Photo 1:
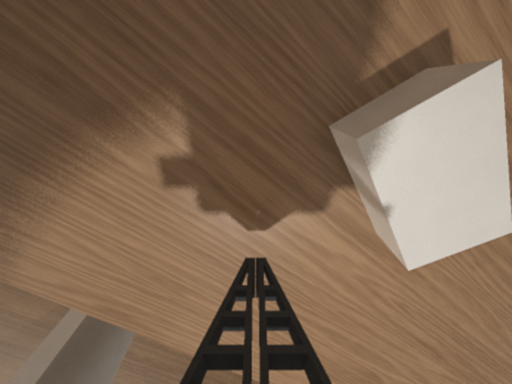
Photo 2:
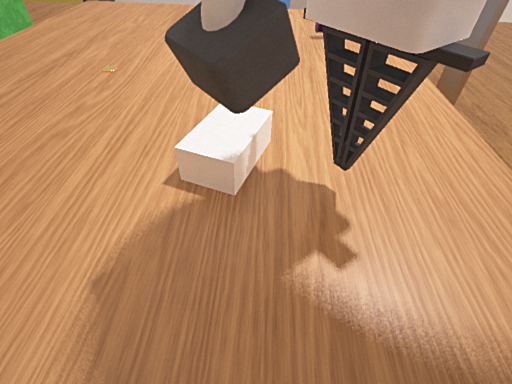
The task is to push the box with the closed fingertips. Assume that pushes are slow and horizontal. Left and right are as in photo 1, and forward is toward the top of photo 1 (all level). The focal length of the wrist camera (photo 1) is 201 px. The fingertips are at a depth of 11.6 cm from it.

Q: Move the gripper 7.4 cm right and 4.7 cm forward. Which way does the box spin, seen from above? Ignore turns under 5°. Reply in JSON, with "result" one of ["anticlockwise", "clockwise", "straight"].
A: {"result": "straight"}

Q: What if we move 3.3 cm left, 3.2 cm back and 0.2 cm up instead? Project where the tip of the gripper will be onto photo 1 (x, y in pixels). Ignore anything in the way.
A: (203, 301)

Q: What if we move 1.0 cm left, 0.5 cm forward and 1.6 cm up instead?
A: (234, 279)

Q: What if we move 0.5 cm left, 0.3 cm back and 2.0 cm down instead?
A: (248, 241)

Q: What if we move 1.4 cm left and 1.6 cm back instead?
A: (233, 280)

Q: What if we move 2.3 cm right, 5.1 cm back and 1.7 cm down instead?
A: (285, 293)
